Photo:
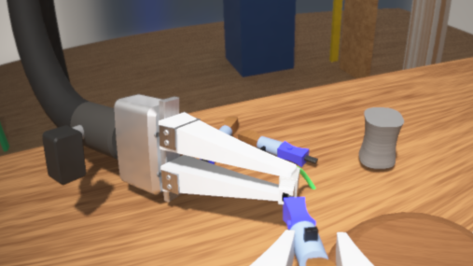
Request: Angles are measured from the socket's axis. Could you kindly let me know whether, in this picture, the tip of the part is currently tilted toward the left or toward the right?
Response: The tip is tilted toward the left.
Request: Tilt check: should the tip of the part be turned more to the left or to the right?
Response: right
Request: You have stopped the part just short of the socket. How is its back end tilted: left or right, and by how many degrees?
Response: Right, 15°
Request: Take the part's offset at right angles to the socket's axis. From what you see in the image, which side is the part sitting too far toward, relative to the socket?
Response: The right
